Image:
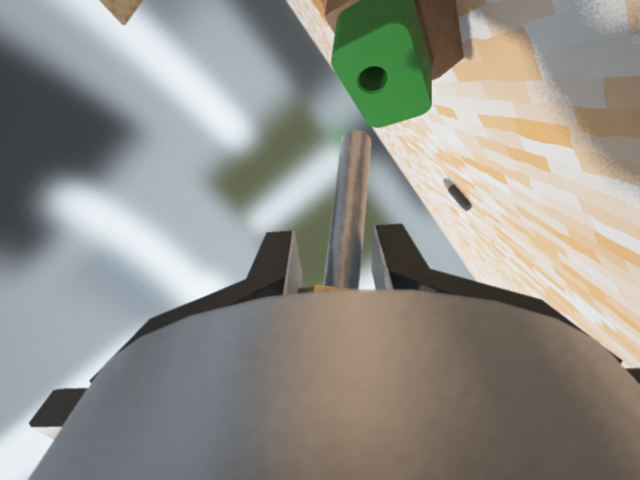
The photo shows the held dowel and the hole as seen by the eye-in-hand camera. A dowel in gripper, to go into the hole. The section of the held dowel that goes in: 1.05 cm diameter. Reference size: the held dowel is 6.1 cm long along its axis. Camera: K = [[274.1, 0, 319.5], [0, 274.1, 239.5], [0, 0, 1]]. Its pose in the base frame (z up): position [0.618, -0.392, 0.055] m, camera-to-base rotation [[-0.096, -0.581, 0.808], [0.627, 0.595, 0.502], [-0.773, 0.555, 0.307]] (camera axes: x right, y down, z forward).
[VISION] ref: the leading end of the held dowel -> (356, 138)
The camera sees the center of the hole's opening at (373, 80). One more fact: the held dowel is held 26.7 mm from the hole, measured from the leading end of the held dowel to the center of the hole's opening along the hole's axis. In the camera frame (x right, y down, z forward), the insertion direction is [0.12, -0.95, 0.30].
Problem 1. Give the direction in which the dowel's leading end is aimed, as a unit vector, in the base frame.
[0.78, -0.34, -0.53]
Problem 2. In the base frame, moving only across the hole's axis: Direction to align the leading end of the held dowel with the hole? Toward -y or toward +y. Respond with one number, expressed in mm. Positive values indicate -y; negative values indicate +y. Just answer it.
-2.9
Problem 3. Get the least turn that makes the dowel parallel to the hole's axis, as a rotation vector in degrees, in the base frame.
[0, -1, 0]
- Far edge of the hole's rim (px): (371, 92)
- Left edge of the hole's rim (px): (358, 80)
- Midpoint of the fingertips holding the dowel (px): (334, 250)
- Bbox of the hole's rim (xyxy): [358, 67, 387, 92]
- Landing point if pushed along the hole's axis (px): (361, 79)
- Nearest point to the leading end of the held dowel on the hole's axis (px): (368, 139)
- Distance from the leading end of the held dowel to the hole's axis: 4.3 mm
